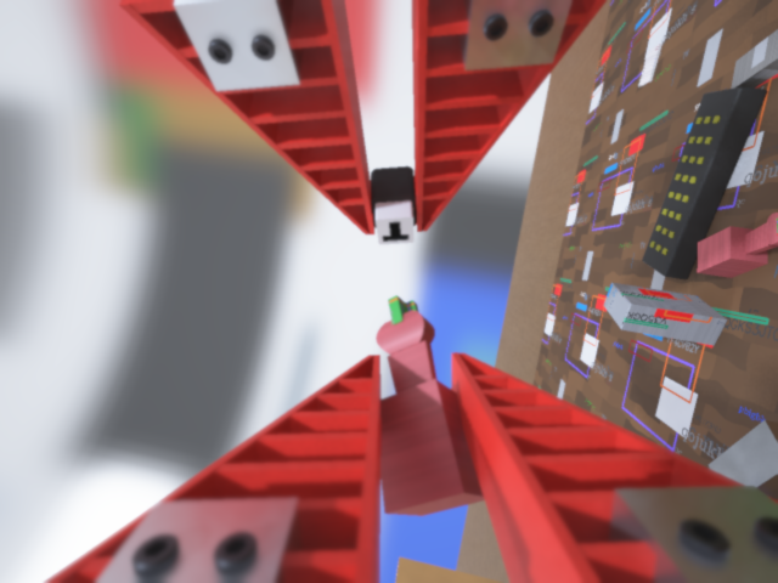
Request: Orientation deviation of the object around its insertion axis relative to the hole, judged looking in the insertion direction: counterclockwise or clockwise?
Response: counterclockwise
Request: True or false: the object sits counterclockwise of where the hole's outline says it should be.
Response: True.
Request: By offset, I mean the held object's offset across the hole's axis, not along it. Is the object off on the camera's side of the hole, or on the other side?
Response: the other side
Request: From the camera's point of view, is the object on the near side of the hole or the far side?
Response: The far side.
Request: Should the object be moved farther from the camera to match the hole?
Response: No
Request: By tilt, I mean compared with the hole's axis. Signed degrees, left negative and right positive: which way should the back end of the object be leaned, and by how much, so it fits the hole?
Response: -8°
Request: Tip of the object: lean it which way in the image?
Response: Right
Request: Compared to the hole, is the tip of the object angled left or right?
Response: Left.
